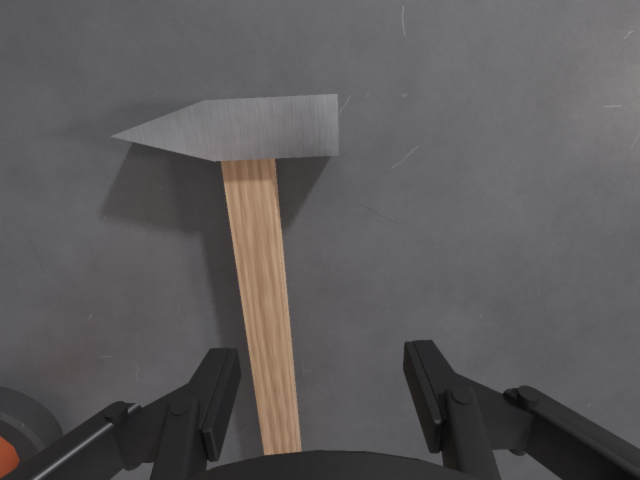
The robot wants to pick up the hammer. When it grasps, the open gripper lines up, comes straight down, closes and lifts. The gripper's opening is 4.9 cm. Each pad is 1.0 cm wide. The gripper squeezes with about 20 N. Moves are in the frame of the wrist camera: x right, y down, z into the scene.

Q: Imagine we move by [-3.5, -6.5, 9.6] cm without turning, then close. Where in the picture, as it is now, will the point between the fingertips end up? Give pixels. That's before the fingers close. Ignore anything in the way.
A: [258, 188]

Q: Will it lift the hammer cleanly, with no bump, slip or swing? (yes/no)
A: yes

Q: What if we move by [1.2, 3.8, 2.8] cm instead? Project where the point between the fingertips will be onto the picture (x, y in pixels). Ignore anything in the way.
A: [351, 434]

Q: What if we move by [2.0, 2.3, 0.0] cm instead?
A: [389, 434]

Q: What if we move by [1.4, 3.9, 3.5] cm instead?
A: [355, 426]

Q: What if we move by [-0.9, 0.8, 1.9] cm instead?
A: [295, 363]

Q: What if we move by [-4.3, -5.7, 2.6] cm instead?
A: [205, 182]

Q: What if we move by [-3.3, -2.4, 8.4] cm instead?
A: [259, 261]

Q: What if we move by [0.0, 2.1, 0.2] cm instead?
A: [321, 425]

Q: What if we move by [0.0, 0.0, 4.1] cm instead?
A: [321, 324]
